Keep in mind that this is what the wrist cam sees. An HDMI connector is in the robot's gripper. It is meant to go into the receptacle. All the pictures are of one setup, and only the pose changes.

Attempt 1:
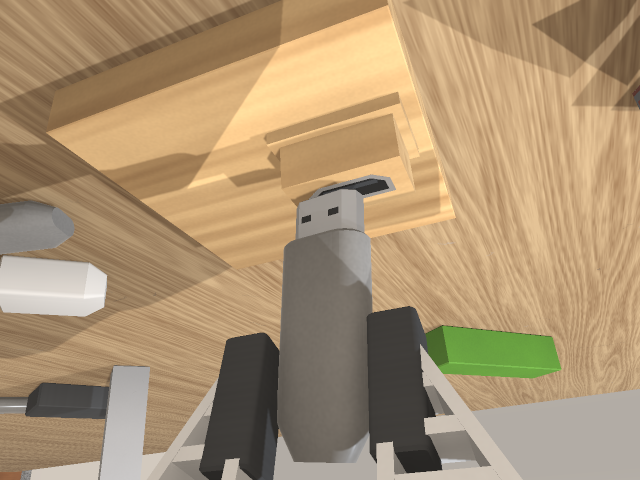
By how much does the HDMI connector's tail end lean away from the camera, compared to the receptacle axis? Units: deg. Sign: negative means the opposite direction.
4
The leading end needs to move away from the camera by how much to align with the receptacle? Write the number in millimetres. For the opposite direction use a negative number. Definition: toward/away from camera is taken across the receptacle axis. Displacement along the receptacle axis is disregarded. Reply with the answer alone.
1.4
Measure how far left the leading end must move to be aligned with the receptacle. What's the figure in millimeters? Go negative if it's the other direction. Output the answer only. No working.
-4.8
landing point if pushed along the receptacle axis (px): [325, 189]

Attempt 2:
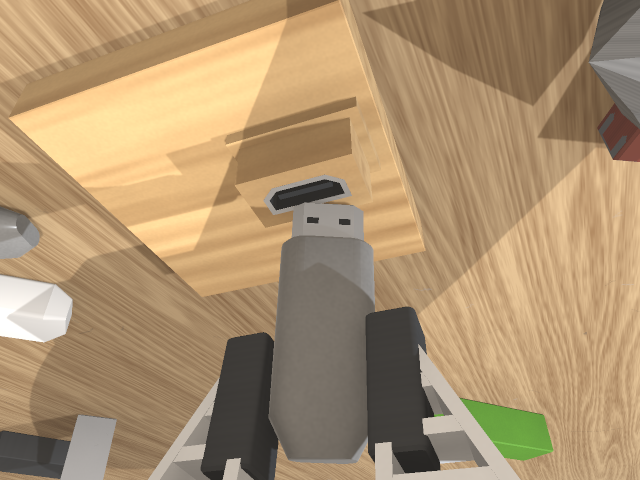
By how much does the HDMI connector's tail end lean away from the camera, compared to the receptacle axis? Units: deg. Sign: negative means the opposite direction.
6
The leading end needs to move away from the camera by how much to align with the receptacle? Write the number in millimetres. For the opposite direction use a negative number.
-4.1
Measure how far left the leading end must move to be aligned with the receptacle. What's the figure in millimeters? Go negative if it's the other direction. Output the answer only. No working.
4.6
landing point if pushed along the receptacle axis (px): [328, 207]

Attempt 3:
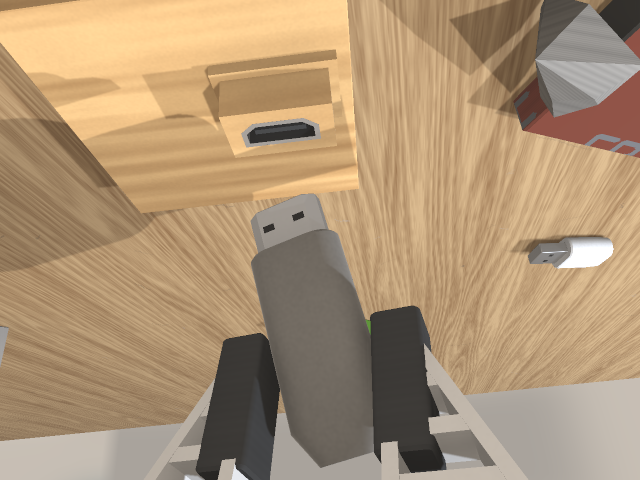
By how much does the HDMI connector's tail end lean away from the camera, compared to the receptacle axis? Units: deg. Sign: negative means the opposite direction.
2
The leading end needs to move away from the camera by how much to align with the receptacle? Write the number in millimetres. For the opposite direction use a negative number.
1.7
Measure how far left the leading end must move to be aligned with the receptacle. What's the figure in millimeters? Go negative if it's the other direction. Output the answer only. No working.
-0.2
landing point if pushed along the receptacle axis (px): [279, 127]

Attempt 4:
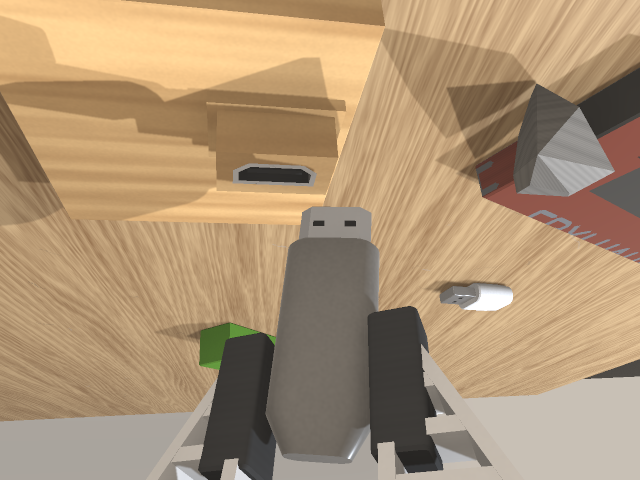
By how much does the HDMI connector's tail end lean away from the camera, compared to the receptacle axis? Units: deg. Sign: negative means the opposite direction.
-8
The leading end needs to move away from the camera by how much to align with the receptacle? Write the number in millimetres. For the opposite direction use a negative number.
-3.1
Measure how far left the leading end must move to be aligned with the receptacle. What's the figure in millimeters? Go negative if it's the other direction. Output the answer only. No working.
12.1
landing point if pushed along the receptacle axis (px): [333, 179]

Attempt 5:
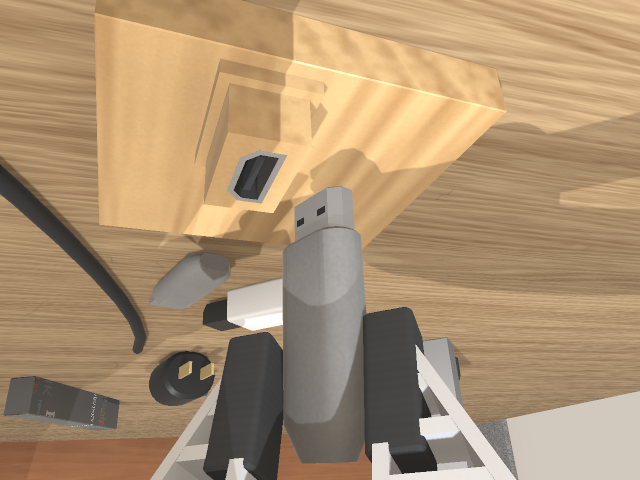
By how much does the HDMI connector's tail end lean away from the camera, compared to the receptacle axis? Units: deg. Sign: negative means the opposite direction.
3
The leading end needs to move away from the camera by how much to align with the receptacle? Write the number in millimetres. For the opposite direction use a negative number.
-7.5
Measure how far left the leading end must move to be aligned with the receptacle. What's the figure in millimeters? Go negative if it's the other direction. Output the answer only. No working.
12.1
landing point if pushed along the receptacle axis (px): [318, 197]

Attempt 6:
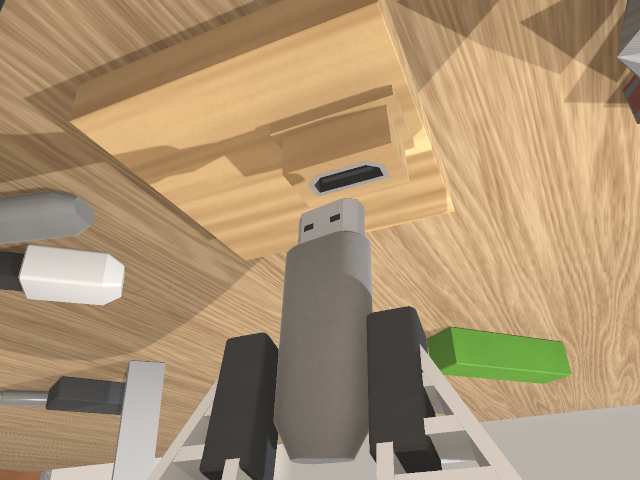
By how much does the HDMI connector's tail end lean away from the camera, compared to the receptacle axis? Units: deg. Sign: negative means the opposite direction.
-3
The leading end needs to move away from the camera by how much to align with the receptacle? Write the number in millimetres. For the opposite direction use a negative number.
1.2
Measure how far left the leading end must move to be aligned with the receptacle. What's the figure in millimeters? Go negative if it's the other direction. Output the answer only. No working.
-4.2
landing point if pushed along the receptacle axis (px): [326, 175]
